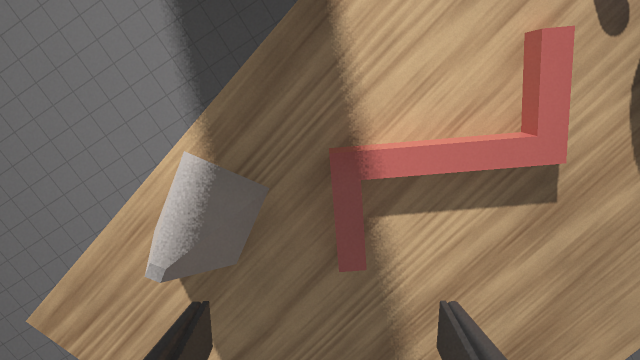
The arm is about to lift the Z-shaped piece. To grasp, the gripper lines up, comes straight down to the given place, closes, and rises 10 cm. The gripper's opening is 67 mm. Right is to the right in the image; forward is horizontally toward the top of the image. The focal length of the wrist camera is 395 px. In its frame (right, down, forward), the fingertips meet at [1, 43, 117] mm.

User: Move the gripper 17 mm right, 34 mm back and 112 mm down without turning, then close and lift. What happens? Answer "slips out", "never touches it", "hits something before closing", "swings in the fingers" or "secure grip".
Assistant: secure grip

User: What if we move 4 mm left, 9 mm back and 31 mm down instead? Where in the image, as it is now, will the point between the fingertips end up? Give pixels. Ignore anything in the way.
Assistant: [313, 294]

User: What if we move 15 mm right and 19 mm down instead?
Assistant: [368, 290]

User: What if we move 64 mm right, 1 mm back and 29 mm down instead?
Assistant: [499, 281]

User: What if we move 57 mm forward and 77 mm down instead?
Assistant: [324, 111]
